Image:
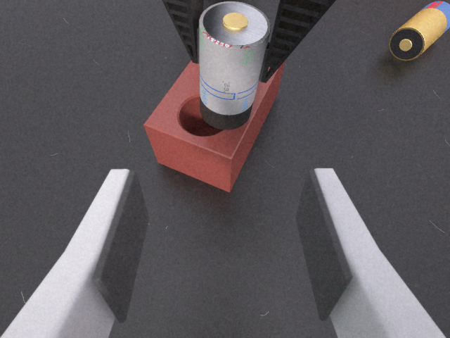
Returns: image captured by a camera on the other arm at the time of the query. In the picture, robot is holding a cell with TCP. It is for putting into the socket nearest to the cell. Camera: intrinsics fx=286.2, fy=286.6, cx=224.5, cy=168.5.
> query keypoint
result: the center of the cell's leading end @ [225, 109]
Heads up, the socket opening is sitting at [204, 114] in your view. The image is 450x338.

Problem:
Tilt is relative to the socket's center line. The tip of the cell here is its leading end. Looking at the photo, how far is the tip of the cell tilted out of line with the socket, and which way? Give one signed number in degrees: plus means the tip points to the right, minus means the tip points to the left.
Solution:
-4°

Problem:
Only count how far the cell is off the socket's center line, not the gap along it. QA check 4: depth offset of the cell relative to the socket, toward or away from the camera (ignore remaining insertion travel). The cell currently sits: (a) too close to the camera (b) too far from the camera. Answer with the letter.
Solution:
a
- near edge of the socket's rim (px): [204, 135]
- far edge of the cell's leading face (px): [224, 89]
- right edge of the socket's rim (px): [230, 113]
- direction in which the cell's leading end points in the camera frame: [-0.07, 0.46, 0.88]
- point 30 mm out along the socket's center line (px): [201, 80]
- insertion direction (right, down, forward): [-0.01, 0.48, 0.88]
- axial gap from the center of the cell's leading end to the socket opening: 6.4 mm
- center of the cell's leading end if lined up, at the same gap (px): [204, 107]
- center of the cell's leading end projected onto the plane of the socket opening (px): [225, 115]
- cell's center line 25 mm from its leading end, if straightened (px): [225, 80]
